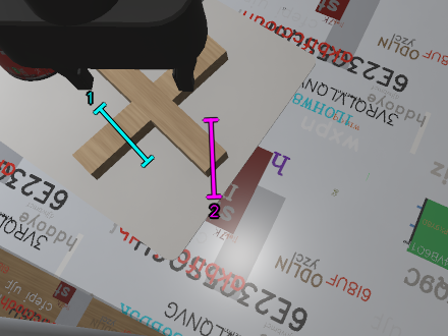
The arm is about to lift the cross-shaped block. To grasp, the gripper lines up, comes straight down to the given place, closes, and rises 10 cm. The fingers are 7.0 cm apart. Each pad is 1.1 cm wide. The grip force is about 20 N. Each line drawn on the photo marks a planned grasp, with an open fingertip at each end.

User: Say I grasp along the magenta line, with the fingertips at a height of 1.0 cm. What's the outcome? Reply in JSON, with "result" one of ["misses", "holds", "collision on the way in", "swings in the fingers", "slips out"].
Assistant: {"result": "slips out"}
